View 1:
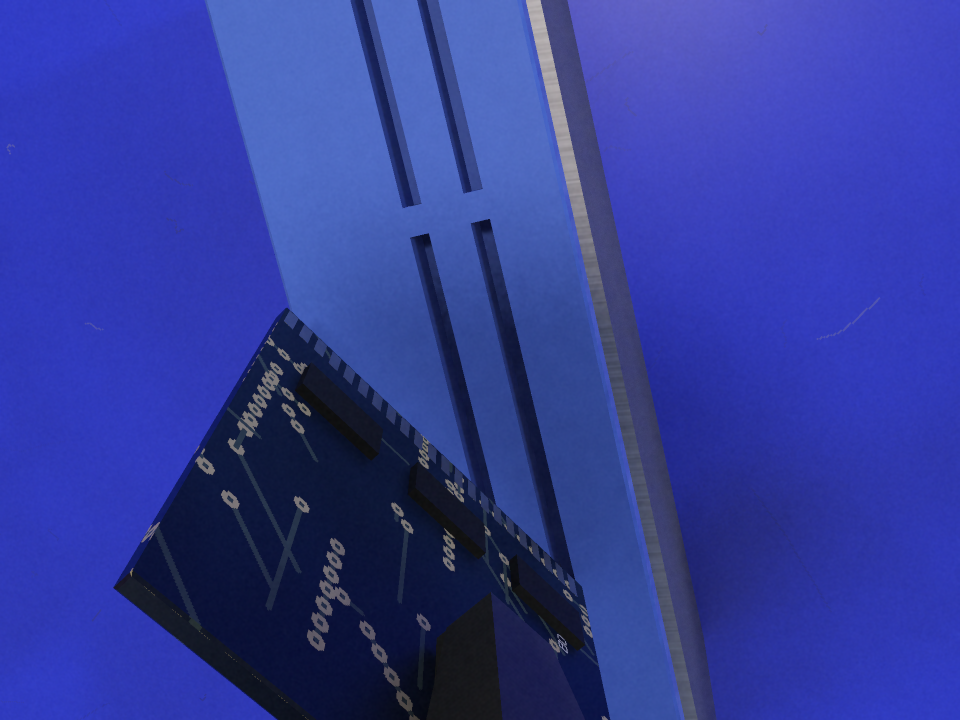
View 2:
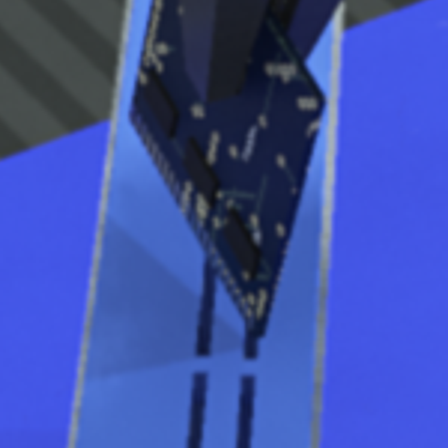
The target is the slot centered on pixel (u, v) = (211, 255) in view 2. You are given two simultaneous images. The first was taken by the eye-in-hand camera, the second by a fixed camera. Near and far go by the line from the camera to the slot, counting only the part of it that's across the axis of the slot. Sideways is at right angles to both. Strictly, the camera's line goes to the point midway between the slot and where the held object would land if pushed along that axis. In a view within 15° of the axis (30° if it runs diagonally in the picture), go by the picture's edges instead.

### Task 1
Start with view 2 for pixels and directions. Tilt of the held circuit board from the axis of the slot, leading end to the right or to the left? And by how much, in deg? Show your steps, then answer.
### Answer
Leading end at (194, 226)
20 mm back along its center line: (215, 134)
If it were straight, that would be at (199, 118)
The difference has a component of 17.1 px to the right
At about 7.0 px/mm, that's 17.1 / 7.0 = 2.4 mm
Its back end leans asin(2.4 / 20) = 7° that way, so its leading end points to the left
Answer: left, 7 degrees
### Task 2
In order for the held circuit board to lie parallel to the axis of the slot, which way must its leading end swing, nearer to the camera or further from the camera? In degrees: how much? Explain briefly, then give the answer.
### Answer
If it were straight, the held circuit board would be seen about 51° from end-on
It's seen about 42° from end-on
Its back end leans 51 - 42 = 9° nearer to the camera, so its leading end points further from the camera
Answer: nearer, 9 degrees
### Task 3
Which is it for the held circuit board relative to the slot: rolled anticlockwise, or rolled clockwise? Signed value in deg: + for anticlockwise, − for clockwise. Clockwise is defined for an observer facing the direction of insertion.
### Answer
29
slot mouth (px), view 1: (469, 434)
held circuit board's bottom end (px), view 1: (436, 458)
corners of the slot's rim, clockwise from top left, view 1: (409, 237), (428, 233), (524, 618), (506, 621)
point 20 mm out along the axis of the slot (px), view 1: (436, 496)
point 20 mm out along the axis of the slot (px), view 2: (217, 149)
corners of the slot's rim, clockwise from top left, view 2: (213, 160), (227, 161), (209, 357), (194, 356)
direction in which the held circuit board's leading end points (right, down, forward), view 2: [-0.17, 0.63, 0.76]
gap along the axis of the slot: 5.7 mm
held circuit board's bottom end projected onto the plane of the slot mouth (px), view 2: (192, 256)
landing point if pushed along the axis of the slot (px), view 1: (446, 442)
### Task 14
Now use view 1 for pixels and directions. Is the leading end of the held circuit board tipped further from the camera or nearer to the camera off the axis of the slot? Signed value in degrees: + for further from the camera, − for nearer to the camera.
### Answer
-2
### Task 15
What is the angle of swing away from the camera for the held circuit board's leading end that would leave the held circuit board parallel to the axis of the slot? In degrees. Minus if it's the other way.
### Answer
2
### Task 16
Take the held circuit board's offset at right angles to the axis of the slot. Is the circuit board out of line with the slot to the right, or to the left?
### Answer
left
